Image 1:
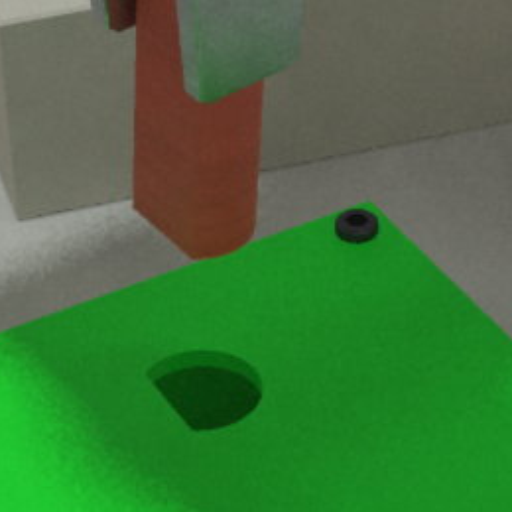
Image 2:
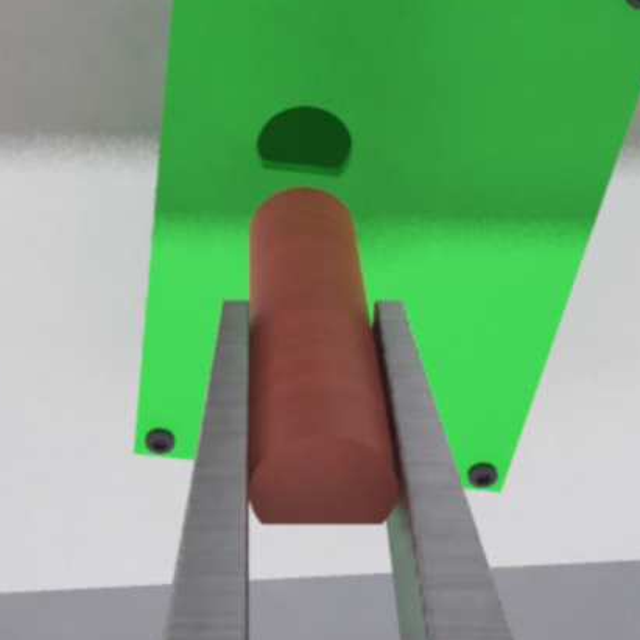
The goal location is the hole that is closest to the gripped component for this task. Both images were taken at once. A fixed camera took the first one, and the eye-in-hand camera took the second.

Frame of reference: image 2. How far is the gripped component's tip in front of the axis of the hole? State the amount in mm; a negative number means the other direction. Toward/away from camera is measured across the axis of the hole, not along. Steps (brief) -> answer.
Image 2: tip at [301, 233], hole at [304, 148]
Image 1: tip at [191, 221], hole at [200, 389]
Let g be the gap along the axis, d the offset away from image 2's camera, and s the offset to the right in image 2
s ≈ -0.8 mm
In image 2 it looks 13.2 mm out along the axis: 0.49 g + 0.87 d = 13.2
In image 1 it looks 21.8 mm out along the axis: 0.76 g - 0.38 d - 0.52 s = 21.8
Solving: g = 27.9 mm, d = -0.5 mm
So: +0.5
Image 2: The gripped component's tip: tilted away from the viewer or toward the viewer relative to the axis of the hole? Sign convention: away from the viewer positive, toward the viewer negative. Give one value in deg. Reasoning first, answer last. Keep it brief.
If it were straight, the gripped component would be seen about 34° from end-on
It's seen about 30° from end-on
Its tail end leans 34 - 30 = 4° toward the viewer, so its tip points away from the viewer
So: +4
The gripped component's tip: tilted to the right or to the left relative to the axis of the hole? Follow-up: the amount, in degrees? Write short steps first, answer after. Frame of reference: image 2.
Tip at [301, 233]
50 mm back along its center line: [319, 448]
If it were straight, that would be at [307, 468]
The difference has a component of 12.8 px to the right
At about 8.49 px/mm, that's 12.8 / 8.49 = 1.5 mm
Its tail end leans asin(1.5 / 50) = 2° that way, so its tip points to the left
So: 2 degrees left
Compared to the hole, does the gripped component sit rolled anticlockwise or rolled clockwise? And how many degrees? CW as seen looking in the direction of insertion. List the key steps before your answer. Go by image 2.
Across its tip, its midline runs from [249, 233] to [354, 233]
Matched to the hole, that would run from [249, 228] to [354, 239]
So it's rolled about 7° anticlockwise
So: 7 degrees anticlockwise
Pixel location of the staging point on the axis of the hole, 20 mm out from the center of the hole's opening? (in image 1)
[194, 273]
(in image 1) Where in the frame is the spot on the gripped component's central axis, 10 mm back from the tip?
[194, 157]
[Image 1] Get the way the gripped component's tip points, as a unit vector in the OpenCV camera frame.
[-0.03, 0.78, 0.63]
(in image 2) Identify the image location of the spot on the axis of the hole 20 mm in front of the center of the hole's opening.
[306, 209]
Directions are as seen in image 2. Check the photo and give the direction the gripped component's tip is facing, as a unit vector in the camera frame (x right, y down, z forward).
[0.00, -0.49, 0.87]
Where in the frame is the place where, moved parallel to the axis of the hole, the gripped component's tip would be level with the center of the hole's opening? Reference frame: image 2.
[300, 146]
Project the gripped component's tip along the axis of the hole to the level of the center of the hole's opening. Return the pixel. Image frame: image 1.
[199, 385]
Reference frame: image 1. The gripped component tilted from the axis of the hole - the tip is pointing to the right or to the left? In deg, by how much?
4 degrees left
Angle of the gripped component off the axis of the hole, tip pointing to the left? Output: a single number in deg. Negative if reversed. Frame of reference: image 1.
+4
